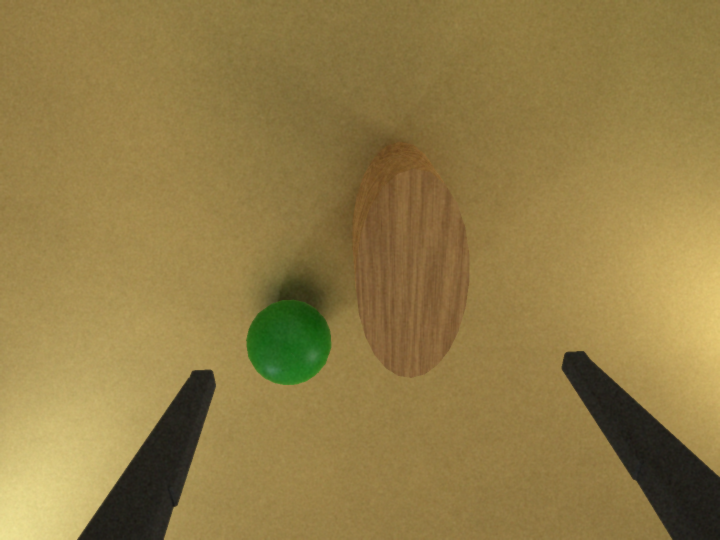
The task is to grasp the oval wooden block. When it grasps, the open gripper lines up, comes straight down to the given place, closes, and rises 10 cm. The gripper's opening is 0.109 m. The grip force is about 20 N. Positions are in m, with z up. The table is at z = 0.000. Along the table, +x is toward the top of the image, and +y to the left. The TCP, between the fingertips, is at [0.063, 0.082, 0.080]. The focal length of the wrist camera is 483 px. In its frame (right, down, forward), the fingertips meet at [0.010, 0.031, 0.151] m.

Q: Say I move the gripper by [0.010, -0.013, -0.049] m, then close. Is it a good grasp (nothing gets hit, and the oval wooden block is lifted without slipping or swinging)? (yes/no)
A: yes

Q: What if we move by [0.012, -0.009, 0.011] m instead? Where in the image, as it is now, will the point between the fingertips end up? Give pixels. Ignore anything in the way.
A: [429, 360]

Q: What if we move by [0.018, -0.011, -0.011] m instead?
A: [424, 300]

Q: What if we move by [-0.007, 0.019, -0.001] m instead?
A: [329, 387]
